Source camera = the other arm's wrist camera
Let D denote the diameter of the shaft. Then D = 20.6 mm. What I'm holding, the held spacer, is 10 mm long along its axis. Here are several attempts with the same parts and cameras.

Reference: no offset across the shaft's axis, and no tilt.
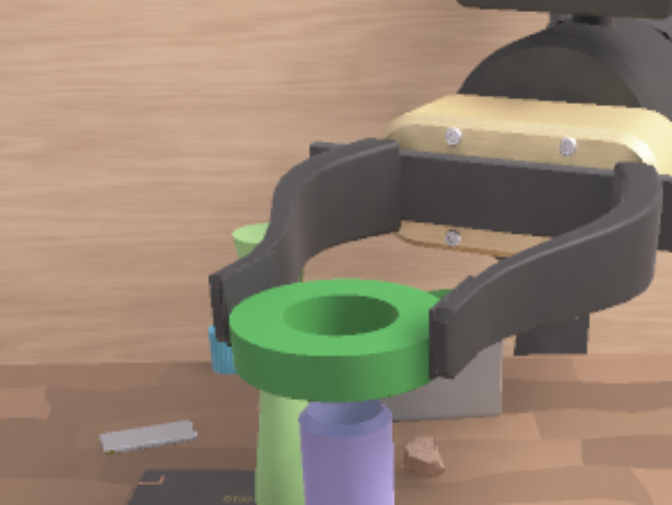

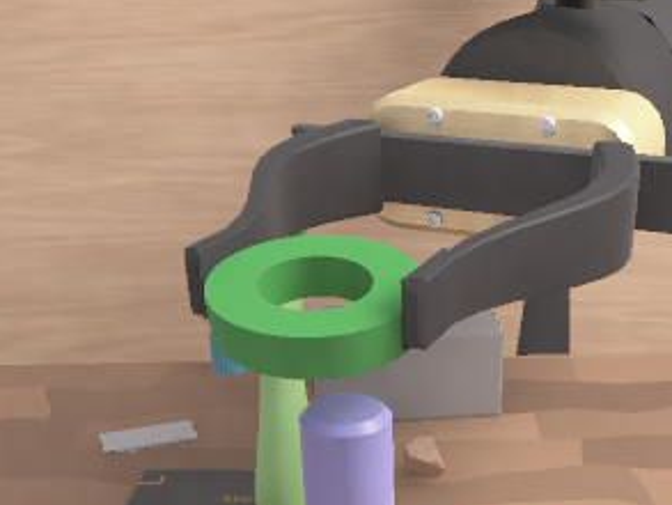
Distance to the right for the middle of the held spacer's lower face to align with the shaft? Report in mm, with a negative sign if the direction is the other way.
4.7

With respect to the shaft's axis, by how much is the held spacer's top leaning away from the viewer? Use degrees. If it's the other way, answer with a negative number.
-9

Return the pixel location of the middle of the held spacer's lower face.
(318, 323)

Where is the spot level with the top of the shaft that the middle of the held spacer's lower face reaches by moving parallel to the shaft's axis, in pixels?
(323, 396)

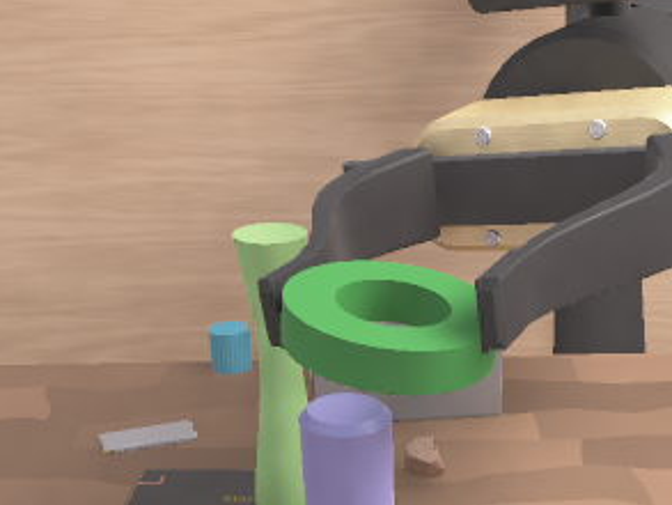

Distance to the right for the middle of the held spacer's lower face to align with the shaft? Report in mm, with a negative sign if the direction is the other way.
-10.0

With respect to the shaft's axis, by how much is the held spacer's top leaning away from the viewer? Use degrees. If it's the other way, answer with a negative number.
-3

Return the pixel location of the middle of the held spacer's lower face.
(388, 345)

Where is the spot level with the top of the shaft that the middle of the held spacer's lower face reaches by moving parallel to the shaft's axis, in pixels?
(390, 405)

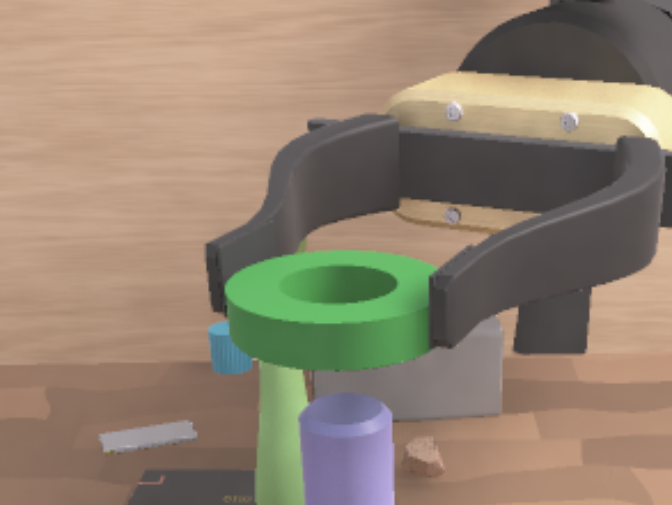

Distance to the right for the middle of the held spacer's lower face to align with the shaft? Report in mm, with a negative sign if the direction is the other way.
0.1

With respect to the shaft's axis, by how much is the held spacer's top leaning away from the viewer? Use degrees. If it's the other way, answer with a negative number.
0

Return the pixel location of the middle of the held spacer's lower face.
(340, 329)

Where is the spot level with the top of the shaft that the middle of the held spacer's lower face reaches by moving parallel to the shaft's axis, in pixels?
(344, 408)

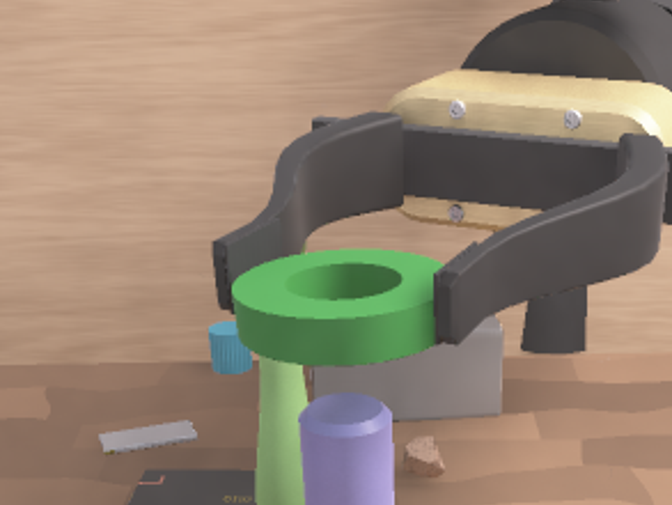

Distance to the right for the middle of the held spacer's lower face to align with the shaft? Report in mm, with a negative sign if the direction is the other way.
-1.3

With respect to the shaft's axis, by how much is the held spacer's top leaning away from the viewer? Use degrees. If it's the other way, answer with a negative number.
1

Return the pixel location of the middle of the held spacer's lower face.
(347, 325)

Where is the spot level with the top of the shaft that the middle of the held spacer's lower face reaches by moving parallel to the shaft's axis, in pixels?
(350, 404)

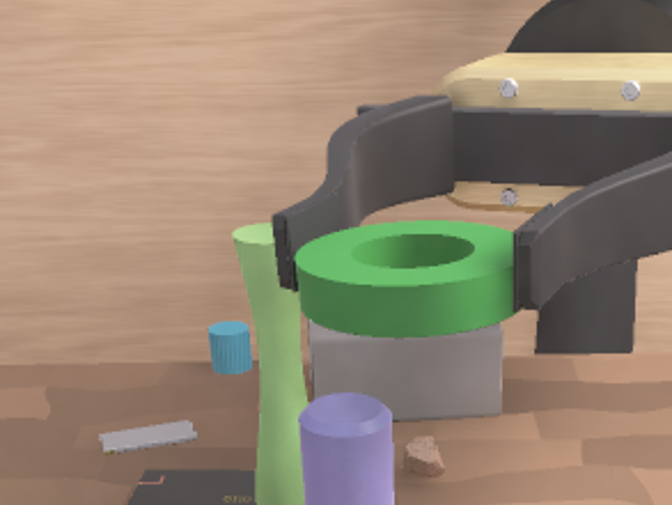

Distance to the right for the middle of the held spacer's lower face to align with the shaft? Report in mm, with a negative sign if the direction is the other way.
-15.4

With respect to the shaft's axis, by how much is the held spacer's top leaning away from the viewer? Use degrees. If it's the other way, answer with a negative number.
2

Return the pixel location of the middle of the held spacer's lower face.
(415, 299)

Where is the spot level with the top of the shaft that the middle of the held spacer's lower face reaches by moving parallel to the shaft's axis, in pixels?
(416, 423)

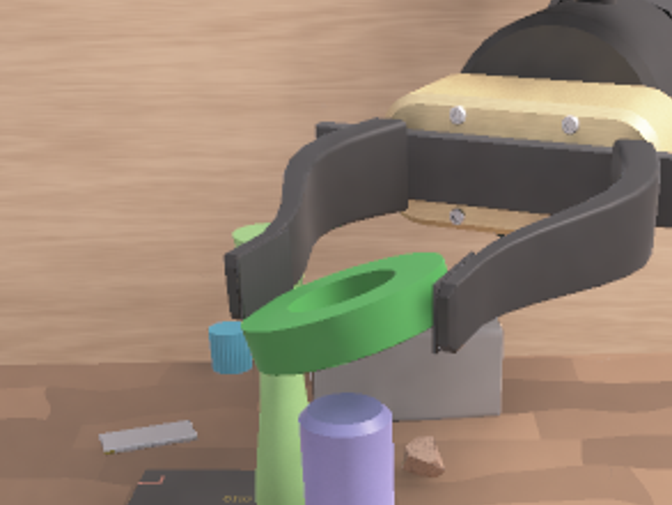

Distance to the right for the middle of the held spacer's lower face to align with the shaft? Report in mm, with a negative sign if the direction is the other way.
-3.3

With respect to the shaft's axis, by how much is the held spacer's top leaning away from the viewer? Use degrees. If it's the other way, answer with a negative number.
8

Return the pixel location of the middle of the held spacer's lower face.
(356, 333)

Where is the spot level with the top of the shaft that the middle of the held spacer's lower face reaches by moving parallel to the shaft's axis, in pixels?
(359, 393)
